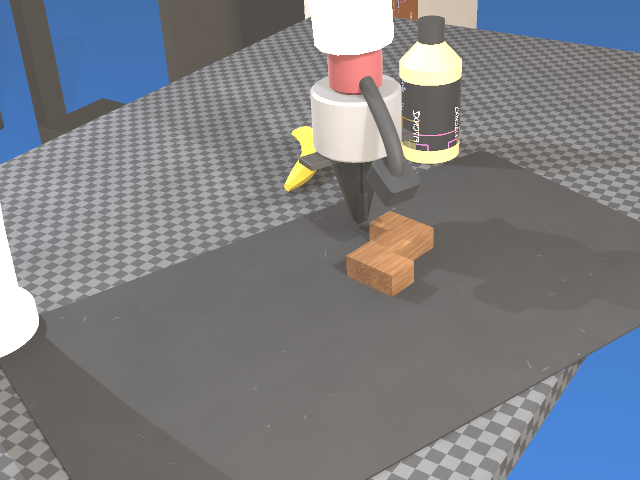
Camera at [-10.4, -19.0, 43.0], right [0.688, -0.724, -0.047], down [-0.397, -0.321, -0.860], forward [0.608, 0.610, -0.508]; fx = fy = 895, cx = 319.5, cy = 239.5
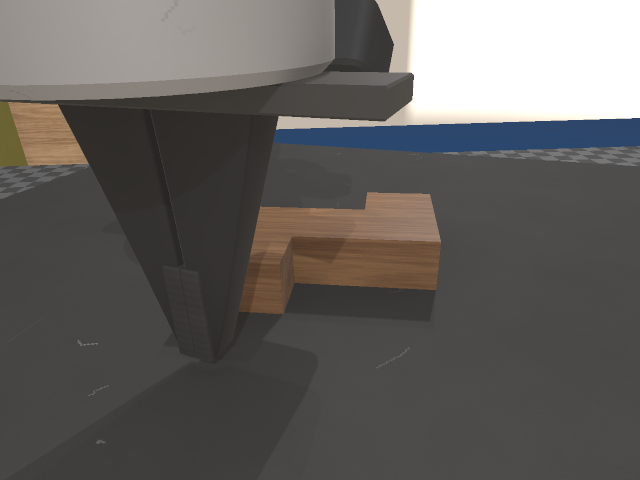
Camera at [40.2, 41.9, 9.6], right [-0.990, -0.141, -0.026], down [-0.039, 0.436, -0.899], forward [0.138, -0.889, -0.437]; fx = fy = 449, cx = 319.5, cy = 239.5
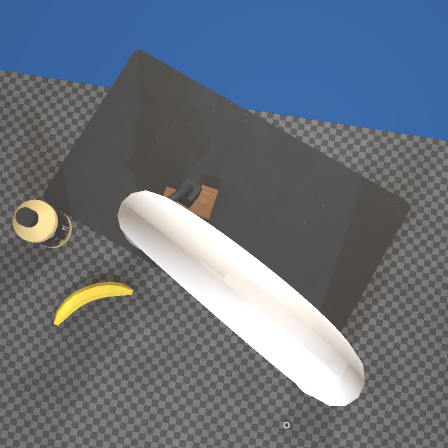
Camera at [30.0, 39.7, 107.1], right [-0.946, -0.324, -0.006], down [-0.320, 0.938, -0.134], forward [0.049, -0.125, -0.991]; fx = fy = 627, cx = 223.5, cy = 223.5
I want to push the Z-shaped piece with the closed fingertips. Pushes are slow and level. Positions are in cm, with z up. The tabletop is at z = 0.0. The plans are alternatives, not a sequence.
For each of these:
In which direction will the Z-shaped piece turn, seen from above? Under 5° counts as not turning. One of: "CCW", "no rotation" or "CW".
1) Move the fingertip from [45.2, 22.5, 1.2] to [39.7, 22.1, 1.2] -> CW
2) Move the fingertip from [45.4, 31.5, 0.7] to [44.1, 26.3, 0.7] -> CW
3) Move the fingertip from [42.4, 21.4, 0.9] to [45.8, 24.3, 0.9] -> CCW
